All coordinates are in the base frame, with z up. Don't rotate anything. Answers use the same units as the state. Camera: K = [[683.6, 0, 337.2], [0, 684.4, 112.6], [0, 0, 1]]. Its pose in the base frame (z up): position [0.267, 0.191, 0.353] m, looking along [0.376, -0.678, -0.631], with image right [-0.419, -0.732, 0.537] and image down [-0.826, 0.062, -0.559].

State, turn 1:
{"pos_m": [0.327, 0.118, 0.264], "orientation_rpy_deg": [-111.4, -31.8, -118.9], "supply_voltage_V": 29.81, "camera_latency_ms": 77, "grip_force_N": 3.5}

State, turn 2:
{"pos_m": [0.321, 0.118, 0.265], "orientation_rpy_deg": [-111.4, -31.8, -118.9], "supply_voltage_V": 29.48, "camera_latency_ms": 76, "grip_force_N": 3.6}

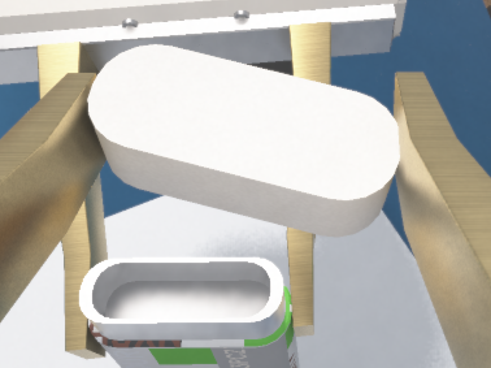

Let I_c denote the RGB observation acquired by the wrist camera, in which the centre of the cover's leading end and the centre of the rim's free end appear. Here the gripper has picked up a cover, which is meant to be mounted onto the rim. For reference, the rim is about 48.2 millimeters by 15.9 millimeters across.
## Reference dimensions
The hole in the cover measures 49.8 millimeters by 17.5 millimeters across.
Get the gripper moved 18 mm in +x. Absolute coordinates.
[0.339, 0.118, 0.265]
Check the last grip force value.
3.6 N
